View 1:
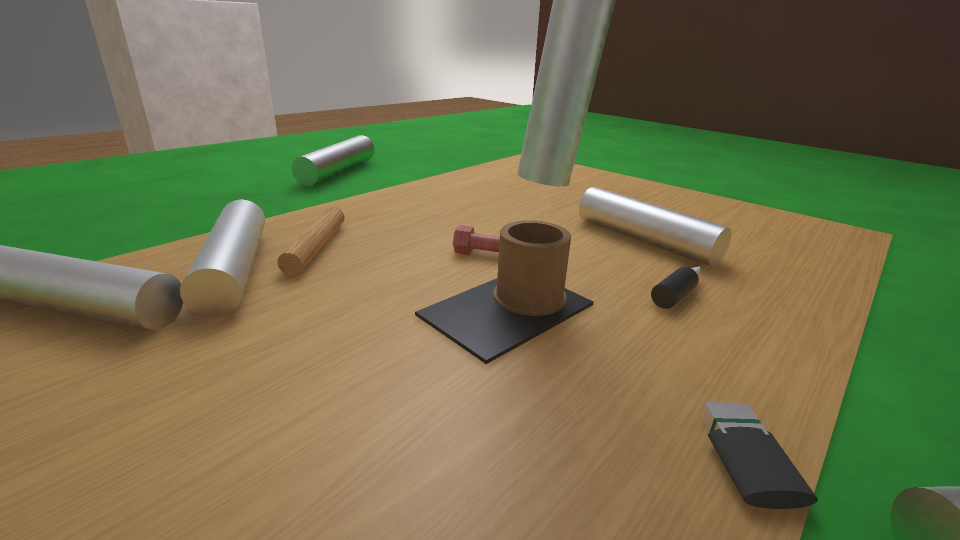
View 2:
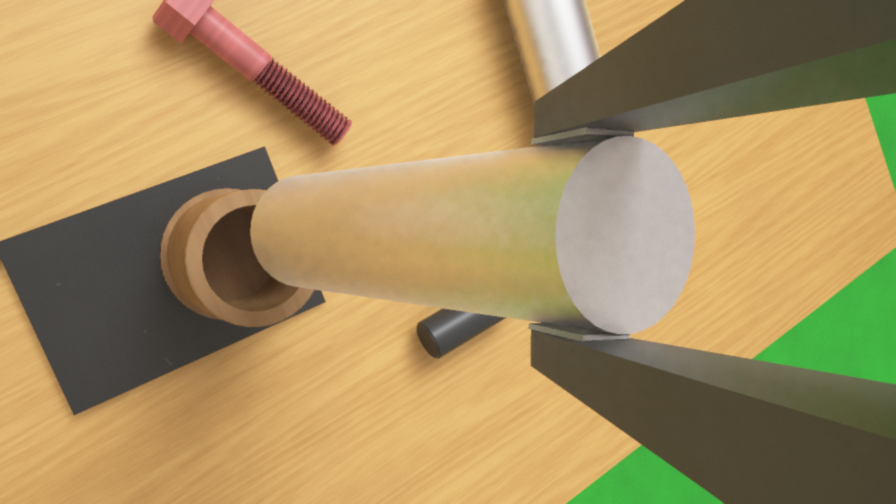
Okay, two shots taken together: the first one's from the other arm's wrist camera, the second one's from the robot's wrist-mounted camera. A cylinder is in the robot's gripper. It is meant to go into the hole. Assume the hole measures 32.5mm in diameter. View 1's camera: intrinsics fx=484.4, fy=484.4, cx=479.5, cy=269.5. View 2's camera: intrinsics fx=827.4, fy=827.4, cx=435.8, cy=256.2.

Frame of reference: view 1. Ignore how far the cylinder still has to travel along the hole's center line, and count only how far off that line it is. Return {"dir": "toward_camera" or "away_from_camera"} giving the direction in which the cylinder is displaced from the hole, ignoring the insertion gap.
{"dir": "away_from_camera"}

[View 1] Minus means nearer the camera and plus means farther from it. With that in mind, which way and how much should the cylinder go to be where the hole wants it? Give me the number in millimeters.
-10.3 mm

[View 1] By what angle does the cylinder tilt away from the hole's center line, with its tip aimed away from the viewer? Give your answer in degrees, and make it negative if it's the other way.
-4

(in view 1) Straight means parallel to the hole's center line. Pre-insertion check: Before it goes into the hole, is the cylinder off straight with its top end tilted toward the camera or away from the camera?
Its top end is tilted 4° away from the camera.

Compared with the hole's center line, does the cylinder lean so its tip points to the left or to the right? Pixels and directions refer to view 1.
left

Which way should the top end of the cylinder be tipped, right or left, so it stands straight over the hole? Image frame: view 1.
It should be tipped left.
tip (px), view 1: (542, 178)
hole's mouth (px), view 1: (535, 232)
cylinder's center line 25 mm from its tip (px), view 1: (552, 135)
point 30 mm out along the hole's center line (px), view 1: (540, 183)
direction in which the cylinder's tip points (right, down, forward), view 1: [-0.17, 0.90, 0.39]
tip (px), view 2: (303, 231)
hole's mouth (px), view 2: (256, 258)
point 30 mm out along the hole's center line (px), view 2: (281, 262)
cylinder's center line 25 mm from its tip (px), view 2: (346, 231)
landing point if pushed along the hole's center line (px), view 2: (276, 231)
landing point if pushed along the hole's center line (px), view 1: (538, 226)
